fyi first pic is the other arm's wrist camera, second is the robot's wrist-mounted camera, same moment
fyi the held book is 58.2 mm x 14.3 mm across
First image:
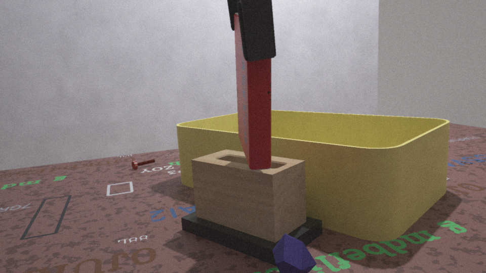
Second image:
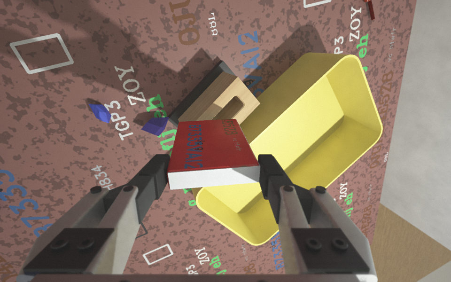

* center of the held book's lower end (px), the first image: [253, 151]

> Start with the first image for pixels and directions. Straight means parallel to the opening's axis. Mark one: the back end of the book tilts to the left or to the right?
right

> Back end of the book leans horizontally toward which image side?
Right
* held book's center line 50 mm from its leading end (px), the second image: [210, 148]
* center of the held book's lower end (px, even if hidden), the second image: [208, 126]

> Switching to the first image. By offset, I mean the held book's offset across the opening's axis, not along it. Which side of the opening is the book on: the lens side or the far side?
the lens side
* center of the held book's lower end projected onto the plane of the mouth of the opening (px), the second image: [205, 122]
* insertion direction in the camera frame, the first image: [0.06, 0.98, 0.19]
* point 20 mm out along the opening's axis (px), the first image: [247, 135]
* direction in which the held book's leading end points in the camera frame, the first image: [0.03, 0.92, 0.39]
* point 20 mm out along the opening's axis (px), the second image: [227, 126]
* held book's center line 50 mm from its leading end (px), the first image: [251, 83]

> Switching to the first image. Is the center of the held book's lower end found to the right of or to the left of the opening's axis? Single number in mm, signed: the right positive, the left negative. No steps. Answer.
+3.5

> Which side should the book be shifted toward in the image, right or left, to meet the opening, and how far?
Left, 3.5 mm

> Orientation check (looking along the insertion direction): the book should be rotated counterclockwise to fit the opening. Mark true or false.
True

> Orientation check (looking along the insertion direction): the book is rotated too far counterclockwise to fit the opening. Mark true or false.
False

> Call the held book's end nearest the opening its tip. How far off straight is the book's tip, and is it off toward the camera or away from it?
12°, away from the camera

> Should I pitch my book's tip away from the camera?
No.
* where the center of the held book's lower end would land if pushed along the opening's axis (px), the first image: [254, 166]
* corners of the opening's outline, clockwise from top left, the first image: [214, 158], [227, 154], [287, 163], [274, 168]
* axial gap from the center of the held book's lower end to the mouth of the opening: 11.2 mm
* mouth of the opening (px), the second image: [221, 120]
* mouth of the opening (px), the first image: [249, 160]

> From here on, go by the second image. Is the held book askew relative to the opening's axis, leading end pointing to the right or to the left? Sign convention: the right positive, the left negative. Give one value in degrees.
+12

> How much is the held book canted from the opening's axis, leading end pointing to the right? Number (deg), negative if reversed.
+12
